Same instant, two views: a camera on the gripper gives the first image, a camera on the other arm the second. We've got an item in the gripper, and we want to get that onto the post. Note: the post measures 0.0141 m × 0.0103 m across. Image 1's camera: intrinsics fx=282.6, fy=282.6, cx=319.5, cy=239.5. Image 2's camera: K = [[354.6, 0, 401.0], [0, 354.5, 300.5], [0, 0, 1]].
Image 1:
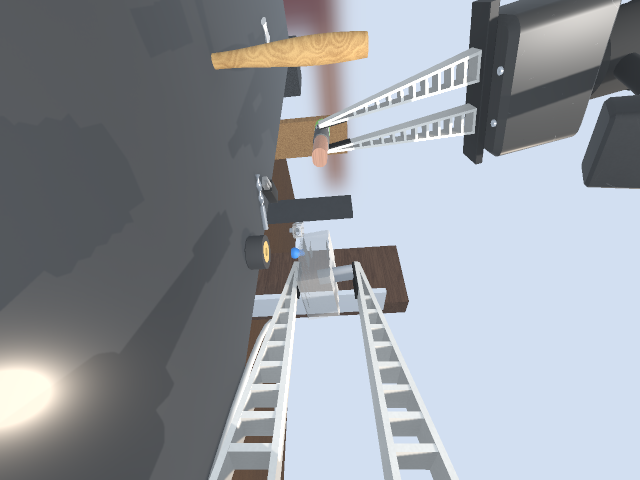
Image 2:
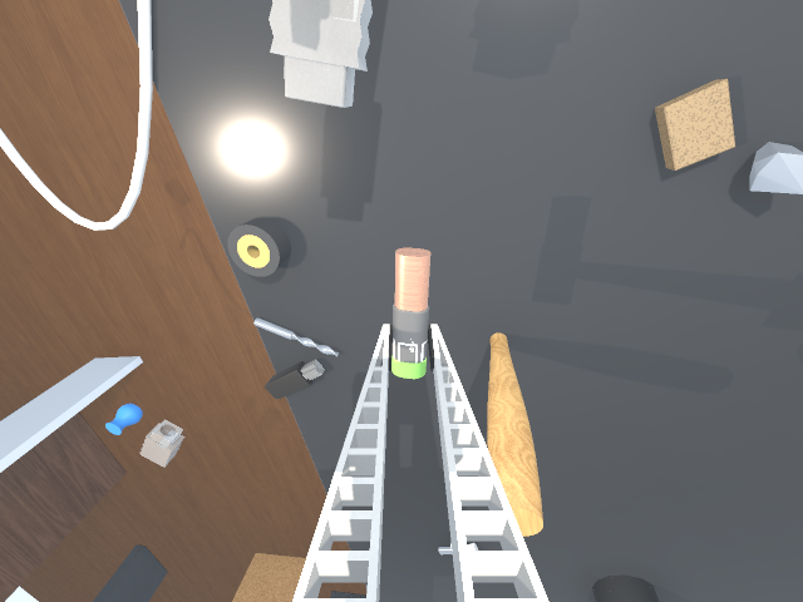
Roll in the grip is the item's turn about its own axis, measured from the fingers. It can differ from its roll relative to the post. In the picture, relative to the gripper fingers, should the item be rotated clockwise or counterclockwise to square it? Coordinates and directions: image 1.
It should be rotated clockwise.

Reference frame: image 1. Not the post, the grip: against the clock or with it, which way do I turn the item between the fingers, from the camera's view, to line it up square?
with

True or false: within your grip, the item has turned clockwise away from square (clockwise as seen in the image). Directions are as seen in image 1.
False

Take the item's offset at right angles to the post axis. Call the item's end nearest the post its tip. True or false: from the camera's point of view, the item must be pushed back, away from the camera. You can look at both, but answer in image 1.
False

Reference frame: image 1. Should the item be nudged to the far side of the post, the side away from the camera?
No

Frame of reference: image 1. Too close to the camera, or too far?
Too far.

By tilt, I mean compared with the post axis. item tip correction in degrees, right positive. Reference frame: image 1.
2

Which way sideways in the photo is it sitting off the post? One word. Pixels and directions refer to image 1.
right

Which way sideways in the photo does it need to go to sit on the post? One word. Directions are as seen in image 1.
left

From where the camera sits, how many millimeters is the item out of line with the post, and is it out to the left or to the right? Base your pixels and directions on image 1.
4.5 mm, to the right

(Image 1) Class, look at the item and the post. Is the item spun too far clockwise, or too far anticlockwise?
anticlockwise

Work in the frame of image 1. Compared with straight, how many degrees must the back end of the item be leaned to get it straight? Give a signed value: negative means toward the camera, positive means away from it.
+9°

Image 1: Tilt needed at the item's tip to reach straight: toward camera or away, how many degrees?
Toward, 9°

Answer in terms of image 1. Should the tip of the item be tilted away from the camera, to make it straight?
No
